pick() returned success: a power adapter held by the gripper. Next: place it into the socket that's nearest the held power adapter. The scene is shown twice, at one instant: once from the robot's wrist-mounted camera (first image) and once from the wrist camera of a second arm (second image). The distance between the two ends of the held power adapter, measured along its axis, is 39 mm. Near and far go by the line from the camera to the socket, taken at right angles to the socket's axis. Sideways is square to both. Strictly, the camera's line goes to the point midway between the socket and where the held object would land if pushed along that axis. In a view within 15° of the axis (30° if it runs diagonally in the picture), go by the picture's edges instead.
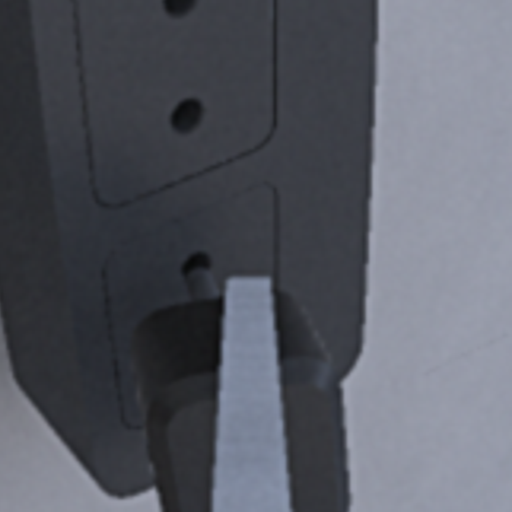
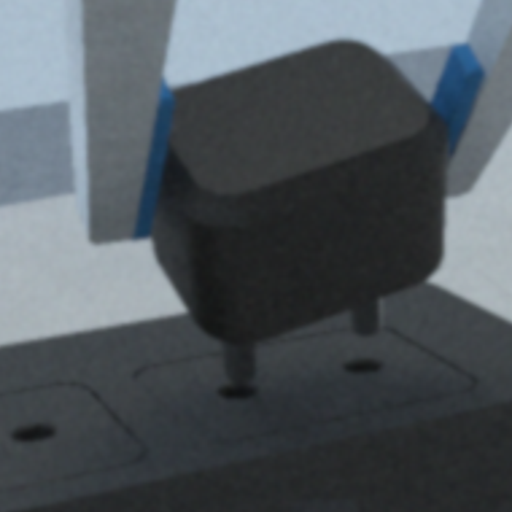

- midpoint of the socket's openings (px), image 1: (198,311)
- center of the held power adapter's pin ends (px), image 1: (205,329)
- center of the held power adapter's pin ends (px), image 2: (304,351)
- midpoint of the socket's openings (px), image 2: (302,378)
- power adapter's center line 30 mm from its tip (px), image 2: (293,174)
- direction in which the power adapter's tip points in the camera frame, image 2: [0.02, 0.61, 0.80]
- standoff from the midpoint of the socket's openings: 4.5 mm
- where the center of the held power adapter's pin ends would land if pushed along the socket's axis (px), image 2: (306,382)
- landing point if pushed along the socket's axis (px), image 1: (189,315)
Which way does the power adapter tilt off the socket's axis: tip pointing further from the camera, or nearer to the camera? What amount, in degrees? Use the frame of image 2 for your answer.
further, 26°
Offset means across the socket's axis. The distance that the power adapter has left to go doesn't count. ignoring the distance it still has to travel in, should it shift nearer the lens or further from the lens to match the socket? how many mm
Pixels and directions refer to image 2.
further from the lens, 1.6 mm
